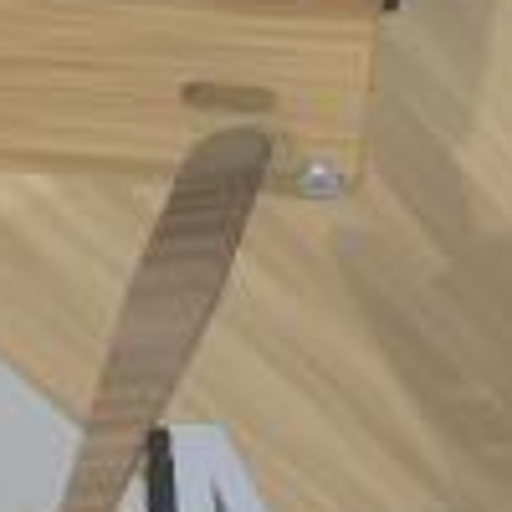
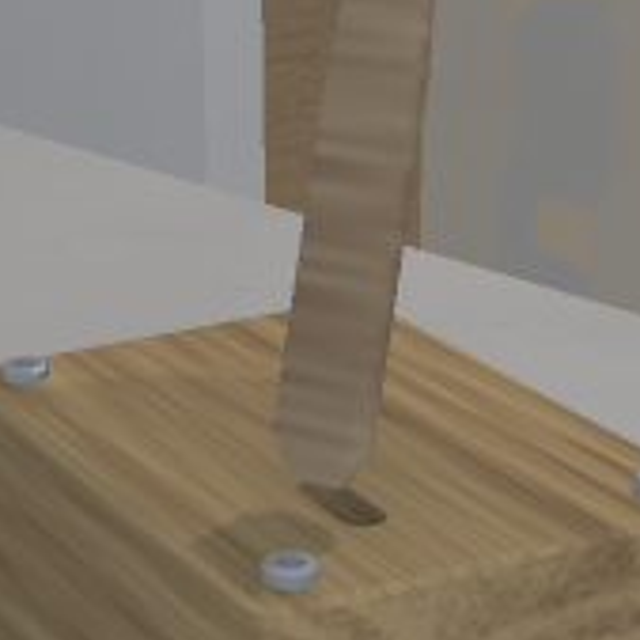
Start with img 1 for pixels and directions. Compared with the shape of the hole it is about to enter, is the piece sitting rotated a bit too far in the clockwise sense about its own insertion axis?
No

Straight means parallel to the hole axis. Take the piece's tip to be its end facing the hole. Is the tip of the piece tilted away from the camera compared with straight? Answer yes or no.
yes

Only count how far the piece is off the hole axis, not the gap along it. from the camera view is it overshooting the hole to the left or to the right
to the right

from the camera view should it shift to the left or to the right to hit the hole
to the left

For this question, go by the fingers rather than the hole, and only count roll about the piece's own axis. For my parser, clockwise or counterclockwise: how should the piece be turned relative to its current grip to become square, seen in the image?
clockwise

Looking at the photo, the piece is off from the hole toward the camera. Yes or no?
No

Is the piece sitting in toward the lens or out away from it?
out

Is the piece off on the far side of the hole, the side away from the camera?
Yes

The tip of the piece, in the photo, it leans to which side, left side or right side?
right
